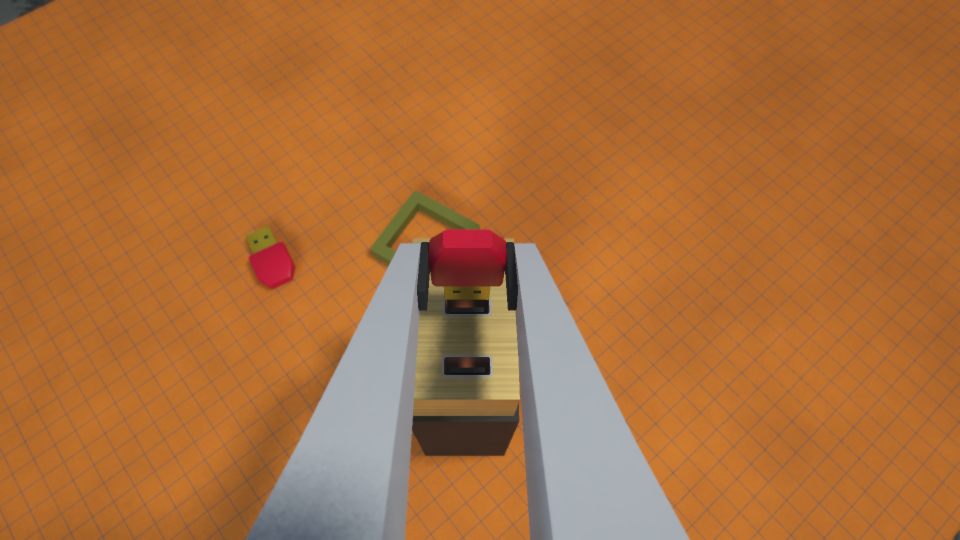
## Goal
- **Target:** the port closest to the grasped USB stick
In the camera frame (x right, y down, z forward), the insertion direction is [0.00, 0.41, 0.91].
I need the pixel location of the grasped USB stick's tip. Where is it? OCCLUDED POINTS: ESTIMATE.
(466, 292)
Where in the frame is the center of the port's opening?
(467, 305)
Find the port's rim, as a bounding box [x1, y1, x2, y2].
[444, 297, 489, 313]
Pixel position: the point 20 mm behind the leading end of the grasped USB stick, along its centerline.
(467, 259)
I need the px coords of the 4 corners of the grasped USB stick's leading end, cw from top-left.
(444, 284), (489, 284), (489, 300), (444, 299)
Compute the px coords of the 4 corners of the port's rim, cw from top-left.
(445, 297), (489, 297), (489, 313), (444, 313)
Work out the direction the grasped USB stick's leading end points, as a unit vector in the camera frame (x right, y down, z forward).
[-0.01, 0.41, 0.91]
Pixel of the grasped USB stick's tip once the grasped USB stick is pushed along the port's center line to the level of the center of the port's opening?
(467, 304)
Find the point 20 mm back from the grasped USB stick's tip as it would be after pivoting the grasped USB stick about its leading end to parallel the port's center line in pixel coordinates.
(466, 259)
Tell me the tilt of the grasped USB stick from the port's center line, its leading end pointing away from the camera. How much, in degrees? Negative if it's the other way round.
0
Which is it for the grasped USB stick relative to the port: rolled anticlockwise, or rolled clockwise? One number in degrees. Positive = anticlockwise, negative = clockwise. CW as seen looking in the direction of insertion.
0
